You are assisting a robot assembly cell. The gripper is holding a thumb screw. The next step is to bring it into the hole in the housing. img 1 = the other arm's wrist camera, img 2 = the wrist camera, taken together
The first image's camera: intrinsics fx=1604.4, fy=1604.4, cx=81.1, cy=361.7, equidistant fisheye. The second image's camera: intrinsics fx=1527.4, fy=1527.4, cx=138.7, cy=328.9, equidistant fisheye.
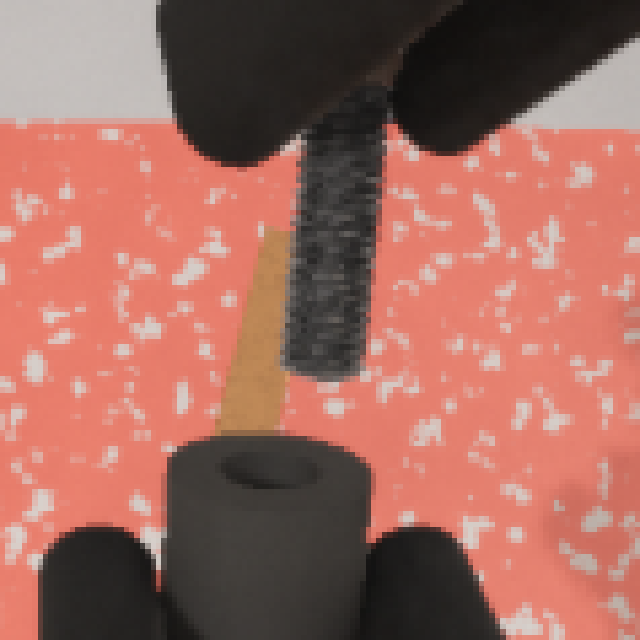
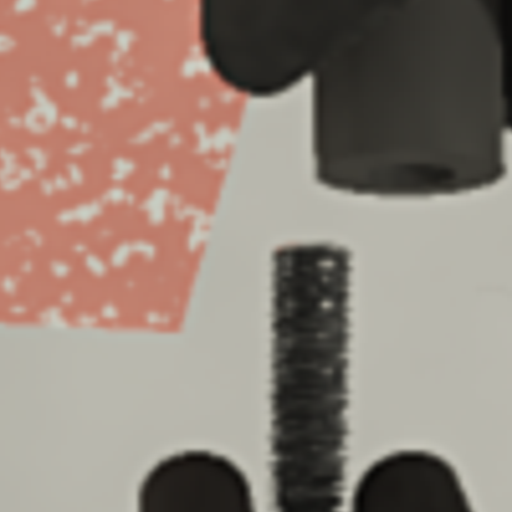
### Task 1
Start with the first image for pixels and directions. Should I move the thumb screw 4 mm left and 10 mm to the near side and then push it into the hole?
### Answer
No. Tilt the thumb screw's back end 2 degrees left, pivoting on its tip. Then make that move, and slide it straight in.
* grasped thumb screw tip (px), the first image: [320, 367]
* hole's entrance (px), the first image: [269, 469]
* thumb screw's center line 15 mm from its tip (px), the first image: [337, 203]
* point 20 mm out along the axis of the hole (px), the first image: [283, 238]
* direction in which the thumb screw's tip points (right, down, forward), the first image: [-0.05, 0.94, 0.35]
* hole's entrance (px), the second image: [409, 175]
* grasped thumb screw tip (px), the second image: [311, 251]
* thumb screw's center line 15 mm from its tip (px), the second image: [309, 409]
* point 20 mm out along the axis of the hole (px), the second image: [412, 394]
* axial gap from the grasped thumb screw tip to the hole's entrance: 6 mm
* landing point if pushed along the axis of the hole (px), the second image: [311, 190]
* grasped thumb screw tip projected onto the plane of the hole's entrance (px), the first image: [316, 430]
